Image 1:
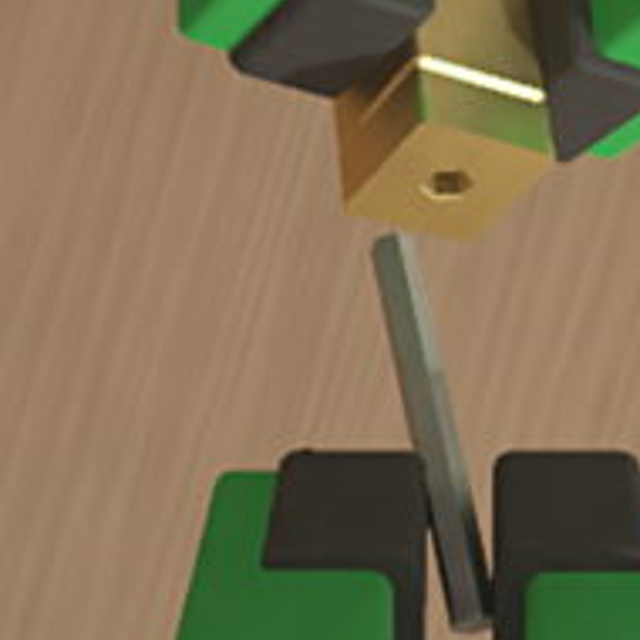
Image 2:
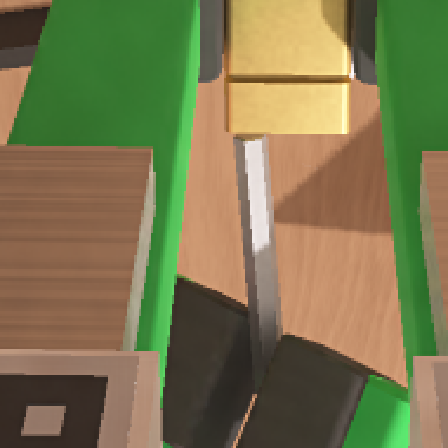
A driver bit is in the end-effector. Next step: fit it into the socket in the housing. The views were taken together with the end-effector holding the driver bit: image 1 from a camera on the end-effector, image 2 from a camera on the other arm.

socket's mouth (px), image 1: (448, 185)
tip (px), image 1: (391, 242)
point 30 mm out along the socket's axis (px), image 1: (495, 535)
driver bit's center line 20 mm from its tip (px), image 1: (442, 473)
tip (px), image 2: (249, 133)
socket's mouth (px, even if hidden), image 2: (287, 105)
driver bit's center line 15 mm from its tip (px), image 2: (260, 265)
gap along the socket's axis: 4.6 mm
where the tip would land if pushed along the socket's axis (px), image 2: (249, 93)
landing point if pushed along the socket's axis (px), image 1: (385, 194)
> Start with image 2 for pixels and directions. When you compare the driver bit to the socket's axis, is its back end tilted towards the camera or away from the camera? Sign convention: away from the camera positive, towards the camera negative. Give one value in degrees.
-2
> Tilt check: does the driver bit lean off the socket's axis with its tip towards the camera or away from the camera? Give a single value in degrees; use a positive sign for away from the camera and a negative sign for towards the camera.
2
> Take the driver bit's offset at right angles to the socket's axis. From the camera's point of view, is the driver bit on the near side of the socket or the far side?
The far side.
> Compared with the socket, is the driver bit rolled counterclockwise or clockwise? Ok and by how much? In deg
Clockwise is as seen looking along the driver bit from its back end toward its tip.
17° counterclockwise
